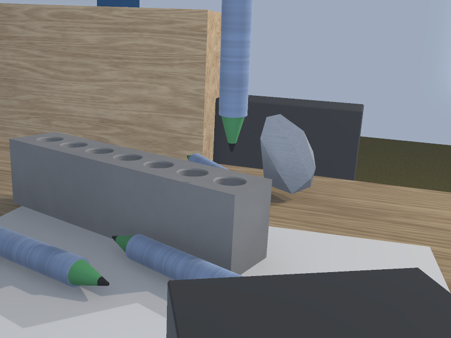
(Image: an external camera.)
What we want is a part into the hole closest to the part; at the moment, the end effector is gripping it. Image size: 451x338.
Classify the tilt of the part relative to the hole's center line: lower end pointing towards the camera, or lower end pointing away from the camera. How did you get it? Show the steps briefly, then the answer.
If it were straight, the part would be seen about 77° from end-on
It's seen about 73° from end-on
Its upper end leans 77 - 73 = 4° towards the camera, so its lower end points away from the camera
Answer: away
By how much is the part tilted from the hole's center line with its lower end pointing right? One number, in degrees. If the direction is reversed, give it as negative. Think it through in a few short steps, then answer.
Lower end at [231, 151]
50 mm back along its center line: [235, 50]
If it were straight, that would be at [237, 50]
The difference has a component of 1.7 px left
At about 2.09 px/mm, that's 1.7 / 2.09 = 0.8 mm
Its upper end leans asin(0.8 / 50) = 1° that way, so its lower end points right
Answer: 1
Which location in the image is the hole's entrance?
[229, 180]
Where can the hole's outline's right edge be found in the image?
[245, 181]
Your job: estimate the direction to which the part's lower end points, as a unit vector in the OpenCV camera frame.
[-0.03, 0.95, 0.32]
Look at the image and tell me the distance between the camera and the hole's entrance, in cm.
24.9 cm
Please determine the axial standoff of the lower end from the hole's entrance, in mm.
15.5 mm
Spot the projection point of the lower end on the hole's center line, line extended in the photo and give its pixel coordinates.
[231, 151]
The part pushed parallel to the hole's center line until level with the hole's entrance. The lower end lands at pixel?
[230, 180]
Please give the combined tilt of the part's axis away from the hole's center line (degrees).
4°
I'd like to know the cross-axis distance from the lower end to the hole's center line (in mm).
0.1 mm
